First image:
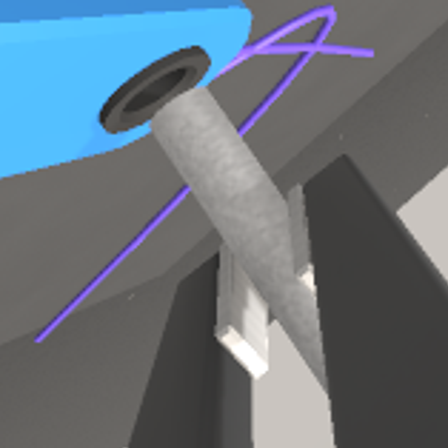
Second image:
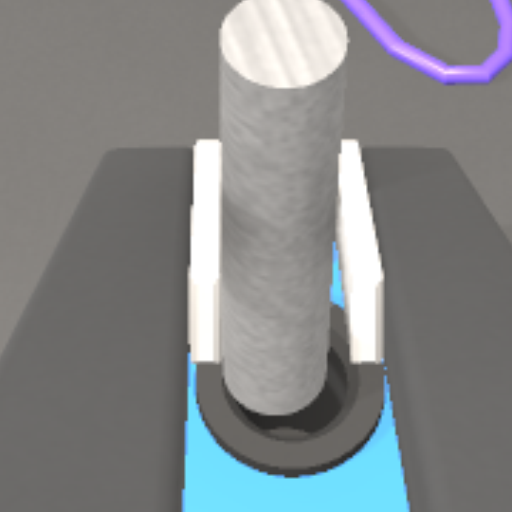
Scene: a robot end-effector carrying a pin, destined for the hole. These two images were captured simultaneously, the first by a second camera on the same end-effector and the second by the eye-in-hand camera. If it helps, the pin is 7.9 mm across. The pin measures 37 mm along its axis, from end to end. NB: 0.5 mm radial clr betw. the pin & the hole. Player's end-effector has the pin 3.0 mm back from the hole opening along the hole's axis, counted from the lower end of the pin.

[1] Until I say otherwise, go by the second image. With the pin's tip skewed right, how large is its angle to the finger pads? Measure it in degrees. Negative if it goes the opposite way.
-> 0

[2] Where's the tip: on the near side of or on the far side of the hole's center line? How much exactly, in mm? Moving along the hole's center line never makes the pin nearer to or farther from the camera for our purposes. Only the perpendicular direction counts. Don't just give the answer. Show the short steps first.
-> The second image: tip at (274, 366), hole at (290, 376)
The first image: tip at (177, 107), hole at (158, 94)
Let g be the gap along the axis, d the offset away from the second image's camera, and s the offset to the right in the second image
s ≈ -1.2 mm
In the second image it looks 0.6 mm out along the axis: 0.5 g + 0.86 d + 0.01 s = 0.6
In the first image it looks 2.5 mm out along the axis: 0.96 g + 0.28 d + 0.06 s = 2.5
Solving: g = 3.0 mm, d = -1.0 mm
=> near side, 1.0 mm
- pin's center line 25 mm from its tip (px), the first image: (305, 295)
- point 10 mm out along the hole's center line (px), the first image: (205, 164)
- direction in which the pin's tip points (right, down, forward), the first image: [-0.57, -0.75, 0.35]
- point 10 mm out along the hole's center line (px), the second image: (293, 303)
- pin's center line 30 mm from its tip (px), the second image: (281, 114)
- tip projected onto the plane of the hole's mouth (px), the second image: (274, 387)
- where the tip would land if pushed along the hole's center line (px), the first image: (164, 87)
